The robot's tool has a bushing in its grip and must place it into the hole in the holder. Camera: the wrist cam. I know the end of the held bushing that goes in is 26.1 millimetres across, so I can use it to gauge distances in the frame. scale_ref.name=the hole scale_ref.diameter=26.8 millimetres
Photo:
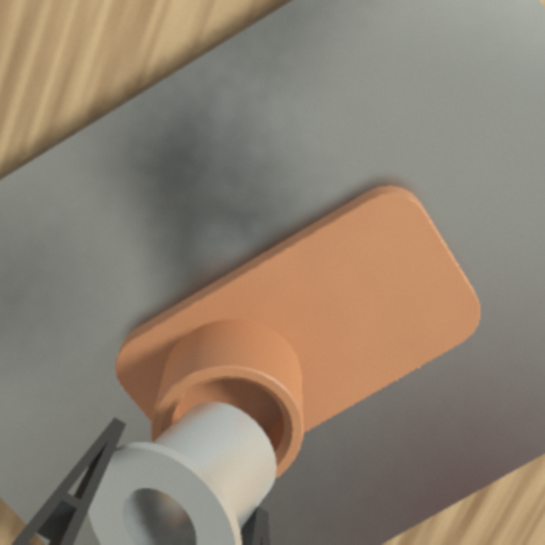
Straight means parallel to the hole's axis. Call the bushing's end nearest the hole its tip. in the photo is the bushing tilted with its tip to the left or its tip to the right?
right
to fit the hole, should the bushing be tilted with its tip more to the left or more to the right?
left
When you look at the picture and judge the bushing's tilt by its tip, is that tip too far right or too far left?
The tip is too far right.
